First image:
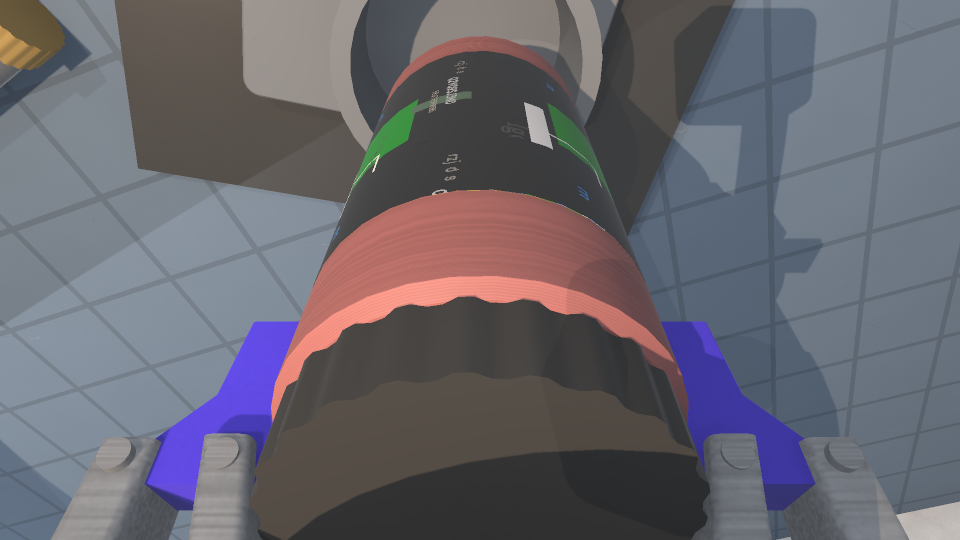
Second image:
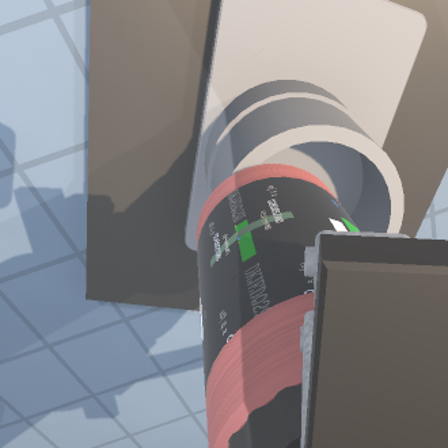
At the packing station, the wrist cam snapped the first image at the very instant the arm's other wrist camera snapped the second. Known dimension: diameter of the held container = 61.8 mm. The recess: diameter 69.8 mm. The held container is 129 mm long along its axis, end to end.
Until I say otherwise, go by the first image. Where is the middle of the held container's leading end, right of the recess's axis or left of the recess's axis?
right

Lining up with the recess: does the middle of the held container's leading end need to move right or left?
left

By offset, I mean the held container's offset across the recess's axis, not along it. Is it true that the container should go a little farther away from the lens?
No

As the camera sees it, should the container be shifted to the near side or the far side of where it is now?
the near side
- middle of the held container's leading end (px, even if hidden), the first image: (479, 136)
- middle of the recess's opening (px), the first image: (467, 76)
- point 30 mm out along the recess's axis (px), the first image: (471, 112)
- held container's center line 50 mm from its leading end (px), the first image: (479, 217)
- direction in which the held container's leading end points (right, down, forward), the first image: [0.00, -0.59, 0.81]
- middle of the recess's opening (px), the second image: (313, 224)
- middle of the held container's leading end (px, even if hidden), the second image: (271, 236)
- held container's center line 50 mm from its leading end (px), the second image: (294, 299)
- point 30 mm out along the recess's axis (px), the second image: (330, 260)
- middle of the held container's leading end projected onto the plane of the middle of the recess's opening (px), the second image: (270, 233)
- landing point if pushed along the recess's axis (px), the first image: (479, 134)

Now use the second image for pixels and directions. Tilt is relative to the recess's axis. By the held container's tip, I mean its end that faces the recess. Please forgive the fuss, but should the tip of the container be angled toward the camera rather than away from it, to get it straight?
Yes

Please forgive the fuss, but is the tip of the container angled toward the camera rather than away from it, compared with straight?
No

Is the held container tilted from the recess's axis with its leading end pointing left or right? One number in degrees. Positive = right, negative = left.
-1
